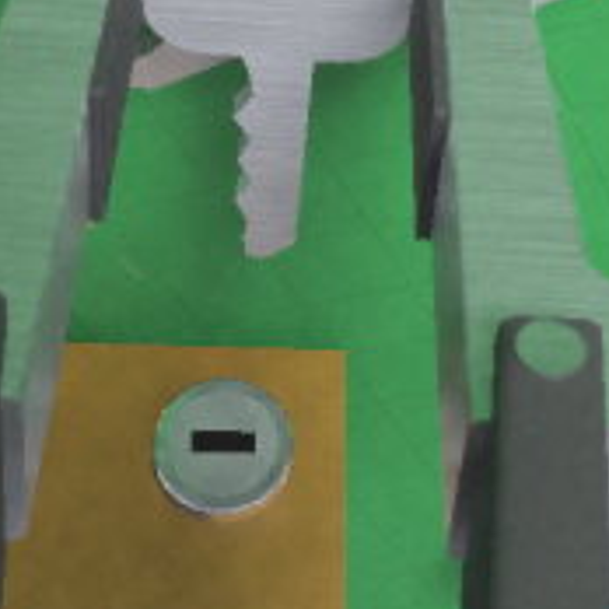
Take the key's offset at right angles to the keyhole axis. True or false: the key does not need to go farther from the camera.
True
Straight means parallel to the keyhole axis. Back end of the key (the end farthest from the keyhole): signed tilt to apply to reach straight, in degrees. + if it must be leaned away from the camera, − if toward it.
-4°
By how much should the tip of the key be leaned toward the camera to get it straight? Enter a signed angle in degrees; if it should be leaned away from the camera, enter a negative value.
-4°
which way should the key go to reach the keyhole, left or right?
left
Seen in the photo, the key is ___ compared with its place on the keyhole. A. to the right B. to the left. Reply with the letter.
A
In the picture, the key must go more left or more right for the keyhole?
More left
